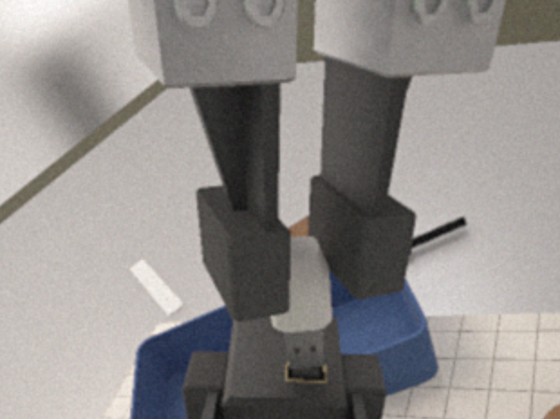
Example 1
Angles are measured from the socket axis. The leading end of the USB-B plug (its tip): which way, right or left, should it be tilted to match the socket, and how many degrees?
Left, 7°
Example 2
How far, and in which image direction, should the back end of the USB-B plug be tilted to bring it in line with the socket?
7° to the right
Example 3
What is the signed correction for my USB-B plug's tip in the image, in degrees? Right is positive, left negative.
-7°
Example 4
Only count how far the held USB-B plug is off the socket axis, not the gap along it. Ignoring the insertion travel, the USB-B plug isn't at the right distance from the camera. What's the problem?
It's too far from the camera.
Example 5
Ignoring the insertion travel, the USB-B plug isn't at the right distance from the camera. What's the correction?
Bring it closer to the camera.
